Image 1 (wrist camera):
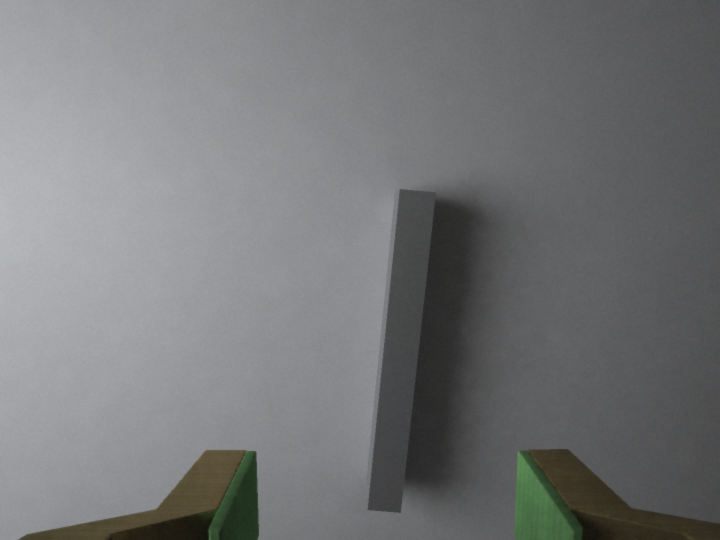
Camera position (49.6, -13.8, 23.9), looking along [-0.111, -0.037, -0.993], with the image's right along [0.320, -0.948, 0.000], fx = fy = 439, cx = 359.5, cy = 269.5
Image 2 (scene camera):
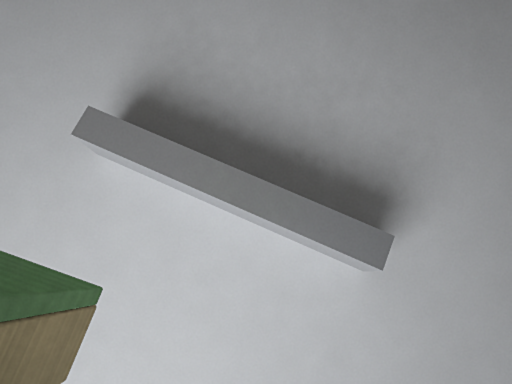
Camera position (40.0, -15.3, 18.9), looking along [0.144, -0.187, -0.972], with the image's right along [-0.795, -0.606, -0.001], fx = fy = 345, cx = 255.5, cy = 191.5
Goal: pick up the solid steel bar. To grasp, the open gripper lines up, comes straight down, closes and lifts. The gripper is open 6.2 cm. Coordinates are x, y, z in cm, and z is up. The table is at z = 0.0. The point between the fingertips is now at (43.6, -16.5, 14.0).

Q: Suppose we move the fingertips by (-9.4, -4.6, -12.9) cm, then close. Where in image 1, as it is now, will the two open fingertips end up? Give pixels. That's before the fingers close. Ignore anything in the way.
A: (341, 523) and (451, 523)

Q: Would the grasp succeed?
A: No.
